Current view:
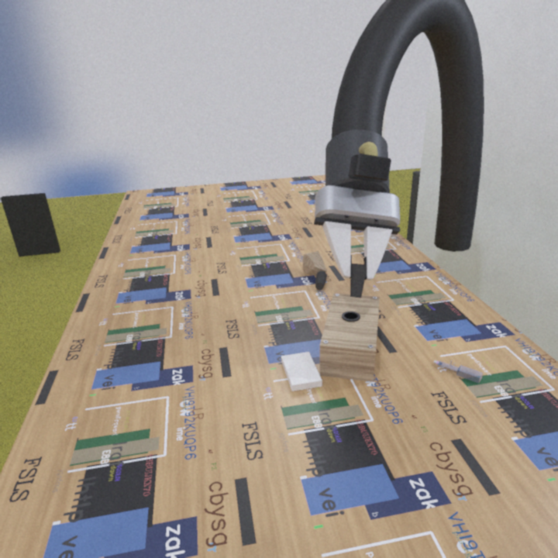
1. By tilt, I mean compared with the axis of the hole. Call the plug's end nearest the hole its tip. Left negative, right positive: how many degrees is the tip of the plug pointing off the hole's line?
-4°

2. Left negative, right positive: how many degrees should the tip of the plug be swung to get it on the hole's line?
4°

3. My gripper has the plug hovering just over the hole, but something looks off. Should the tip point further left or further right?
Further right.

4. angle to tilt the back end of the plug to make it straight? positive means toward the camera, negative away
+27°

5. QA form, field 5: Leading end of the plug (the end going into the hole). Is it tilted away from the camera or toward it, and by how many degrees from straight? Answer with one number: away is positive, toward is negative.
-27°

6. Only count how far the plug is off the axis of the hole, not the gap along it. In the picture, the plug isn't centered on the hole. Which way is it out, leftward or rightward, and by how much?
Rightward, 4 mm

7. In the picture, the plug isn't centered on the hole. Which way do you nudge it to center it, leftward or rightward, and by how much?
Leftward, 4 mm

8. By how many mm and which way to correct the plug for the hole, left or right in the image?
4 mm left

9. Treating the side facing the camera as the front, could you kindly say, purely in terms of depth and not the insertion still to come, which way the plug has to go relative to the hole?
Toward the back

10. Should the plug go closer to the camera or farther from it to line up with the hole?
Farther
